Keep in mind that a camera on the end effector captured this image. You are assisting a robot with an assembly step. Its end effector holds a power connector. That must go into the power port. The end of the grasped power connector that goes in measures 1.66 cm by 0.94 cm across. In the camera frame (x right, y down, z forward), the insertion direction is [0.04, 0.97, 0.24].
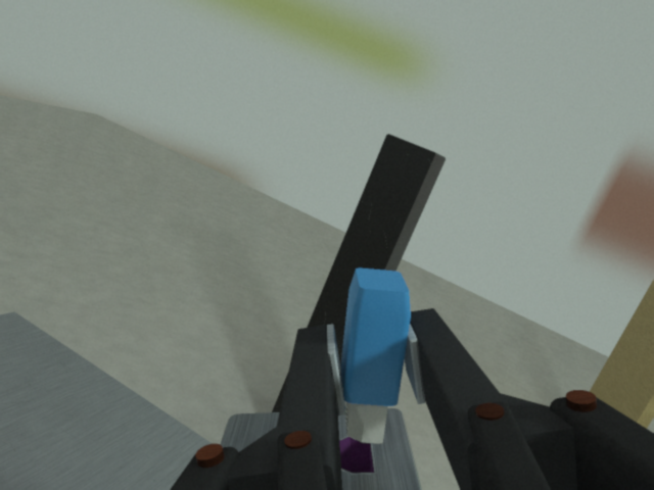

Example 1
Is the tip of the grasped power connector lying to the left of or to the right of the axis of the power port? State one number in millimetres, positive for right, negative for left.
2.4
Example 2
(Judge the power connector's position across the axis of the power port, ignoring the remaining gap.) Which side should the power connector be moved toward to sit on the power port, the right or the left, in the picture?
left
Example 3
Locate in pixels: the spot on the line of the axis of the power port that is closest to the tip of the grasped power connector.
(353, 421)
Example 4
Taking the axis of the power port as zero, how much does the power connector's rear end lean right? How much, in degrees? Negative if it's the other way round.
8
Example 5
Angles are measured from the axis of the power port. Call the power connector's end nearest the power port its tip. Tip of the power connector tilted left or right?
Left
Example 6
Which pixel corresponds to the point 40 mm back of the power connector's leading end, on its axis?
(379, 290)
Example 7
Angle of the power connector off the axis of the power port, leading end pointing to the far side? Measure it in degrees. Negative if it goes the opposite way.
1
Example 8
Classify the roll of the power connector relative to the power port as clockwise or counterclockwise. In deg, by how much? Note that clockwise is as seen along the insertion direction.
Counterclockwise, 1 deg
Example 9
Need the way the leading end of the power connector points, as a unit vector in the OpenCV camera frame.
[-0.09, 0.96, 0.27]
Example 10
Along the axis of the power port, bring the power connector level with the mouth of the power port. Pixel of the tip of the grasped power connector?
(363, 456)
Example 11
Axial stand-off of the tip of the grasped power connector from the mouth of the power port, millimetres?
10.2 mm
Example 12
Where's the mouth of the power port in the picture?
(354, 453)
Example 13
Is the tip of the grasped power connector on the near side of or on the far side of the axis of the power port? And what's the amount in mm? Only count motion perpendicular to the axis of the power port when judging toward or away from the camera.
Near side, 1.4 mm
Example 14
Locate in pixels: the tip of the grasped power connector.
(362, 424)
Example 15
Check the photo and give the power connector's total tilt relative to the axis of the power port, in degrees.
8 deg
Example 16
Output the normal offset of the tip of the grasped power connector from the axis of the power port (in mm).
2.8 mm
